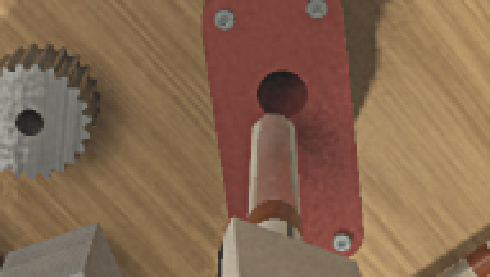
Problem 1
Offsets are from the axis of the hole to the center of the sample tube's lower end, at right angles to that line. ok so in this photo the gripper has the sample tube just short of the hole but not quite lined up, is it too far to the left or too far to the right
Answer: too far to the left
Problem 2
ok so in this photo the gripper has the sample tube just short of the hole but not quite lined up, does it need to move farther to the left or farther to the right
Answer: farther to the right
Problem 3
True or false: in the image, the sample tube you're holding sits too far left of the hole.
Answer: True
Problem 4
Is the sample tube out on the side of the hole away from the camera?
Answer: Yes
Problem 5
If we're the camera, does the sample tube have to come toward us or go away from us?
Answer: toward us
